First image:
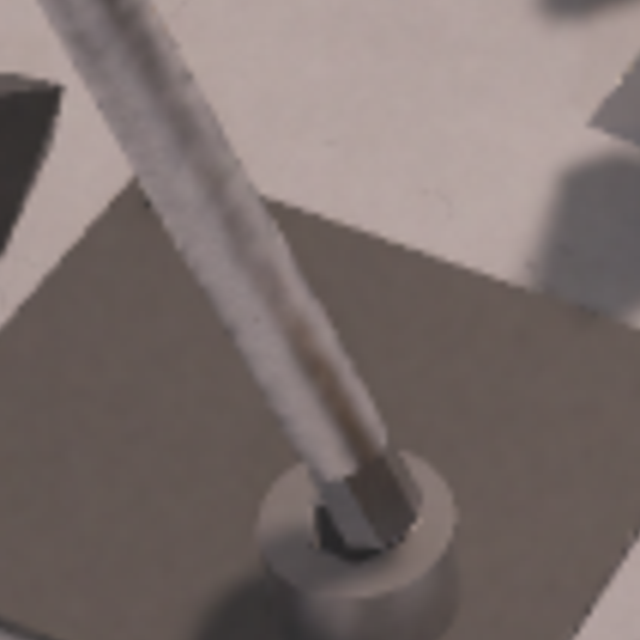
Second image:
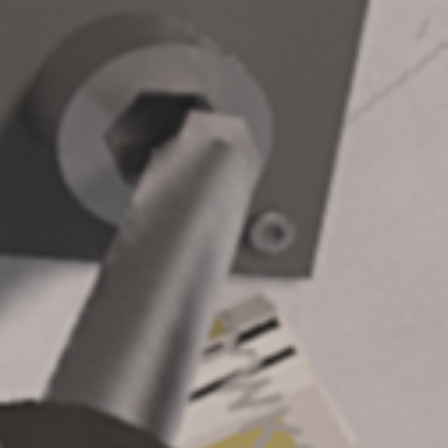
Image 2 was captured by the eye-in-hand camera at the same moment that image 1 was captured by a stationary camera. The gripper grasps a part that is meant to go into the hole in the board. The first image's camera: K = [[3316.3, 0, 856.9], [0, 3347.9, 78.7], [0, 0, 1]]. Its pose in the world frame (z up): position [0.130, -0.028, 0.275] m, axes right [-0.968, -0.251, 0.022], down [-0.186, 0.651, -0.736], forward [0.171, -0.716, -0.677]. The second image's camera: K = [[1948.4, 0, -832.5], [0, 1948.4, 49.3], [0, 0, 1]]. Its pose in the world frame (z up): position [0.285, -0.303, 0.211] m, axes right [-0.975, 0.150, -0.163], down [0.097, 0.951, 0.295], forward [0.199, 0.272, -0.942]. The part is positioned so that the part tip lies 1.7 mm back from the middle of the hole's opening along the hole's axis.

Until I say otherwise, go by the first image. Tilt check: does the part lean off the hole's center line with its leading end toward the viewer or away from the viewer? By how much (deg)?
Toward, 14°

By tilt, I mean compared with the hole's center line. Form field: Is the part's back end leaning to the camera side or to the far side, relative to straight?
The back end leans 14° to the far side.

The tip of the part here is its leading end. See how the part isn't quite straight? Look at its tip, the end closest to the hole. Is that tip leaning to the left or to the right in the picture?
Right

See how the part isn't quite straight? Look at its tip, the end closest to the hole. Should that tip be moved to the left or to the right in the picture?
Left

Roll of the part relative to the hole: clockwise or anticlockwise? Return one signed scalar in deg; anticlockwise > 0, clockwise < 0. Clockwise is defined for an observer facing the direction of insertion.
0

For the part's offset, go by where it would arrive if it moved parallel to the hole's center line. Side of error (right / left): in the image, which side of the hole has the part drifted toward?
Right

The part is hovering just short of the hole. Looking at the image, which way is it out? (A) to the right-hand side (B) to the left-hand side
A

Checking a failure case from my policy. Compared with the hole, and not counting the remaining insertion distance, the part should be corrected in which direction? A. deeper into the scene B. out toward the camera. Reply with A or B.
A

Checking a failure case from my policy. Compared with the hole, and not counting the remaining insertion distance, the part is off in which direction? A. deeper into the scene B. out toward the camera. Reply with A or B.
B
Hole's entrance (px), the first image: (356, 519)
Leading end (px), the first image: (387, 523)
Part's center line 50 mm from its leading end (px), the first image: (166, 127)
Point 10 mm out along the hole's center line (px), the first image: (348, 454)
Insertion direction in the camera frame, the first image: [-0.02, 0.74, 0.68]
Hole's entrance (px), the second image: (164, 139)
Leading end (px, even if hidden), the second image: (210, 150)
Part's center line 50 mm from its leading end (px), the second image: (141, 331)
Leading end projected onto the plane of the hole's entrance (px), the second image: (205, 144)
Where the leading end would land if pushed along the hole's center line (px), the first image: (388, 533)

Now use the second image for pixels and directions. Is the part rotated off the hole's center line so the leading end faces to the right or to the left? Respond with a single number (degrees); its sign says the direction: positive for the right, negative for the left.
23

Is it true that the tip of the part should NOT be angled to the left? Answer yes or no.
no

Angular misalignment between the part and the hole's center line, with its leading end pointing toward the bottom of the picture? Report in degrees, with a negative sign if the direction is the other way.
1

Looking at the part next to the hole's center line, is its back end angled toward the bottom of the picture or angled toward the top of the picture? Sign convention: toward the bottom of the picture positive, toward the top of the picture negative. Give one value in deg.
-1

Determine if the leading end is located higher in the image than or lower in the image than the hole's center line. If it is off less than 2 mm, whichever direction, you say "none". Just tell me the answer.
none
